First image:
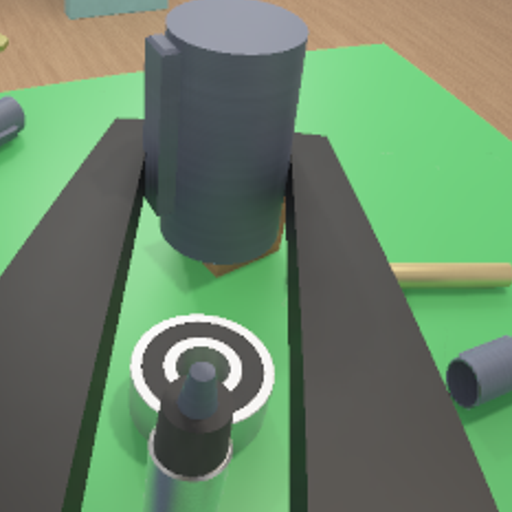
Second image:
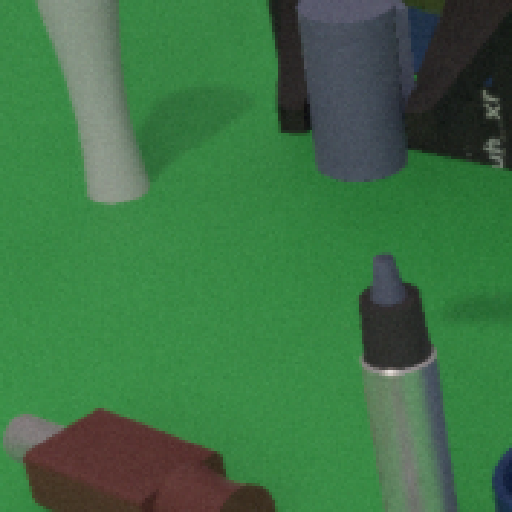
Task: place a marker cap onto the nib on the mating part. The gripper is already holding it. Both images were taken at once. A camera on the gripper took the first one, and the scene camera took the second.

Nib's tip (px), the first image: x=202, y=371
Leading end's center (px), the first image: x=218, y=225
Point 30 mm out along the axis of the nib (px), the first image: x=225, y=227
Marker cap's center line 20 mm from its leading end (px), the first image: x=229, y=105
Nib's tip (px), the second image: x=383, y=258
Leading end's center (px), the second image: x=362, y=162
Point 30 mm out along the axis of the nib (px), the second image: x=362, y=117
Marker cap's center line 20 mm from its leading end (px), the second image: x=351, y=63
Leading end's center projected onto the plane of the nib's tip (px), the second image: x=379, y=276
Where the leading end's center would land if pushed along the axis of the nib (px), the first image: x=202, y=336

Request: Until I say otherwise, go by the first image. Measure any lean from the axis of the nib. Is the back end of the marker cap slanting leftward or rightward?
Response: It slants leftward.

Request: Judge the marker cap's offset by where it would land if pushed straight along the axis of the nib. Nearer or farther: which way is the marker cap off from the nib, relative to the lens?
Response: Farther

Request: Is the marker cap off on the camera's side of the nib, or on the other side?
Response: the other side

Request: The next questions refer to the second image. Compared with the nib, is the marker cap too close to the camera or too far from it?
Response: Too close

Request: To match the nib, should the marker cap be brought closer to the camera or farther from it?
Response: Farther
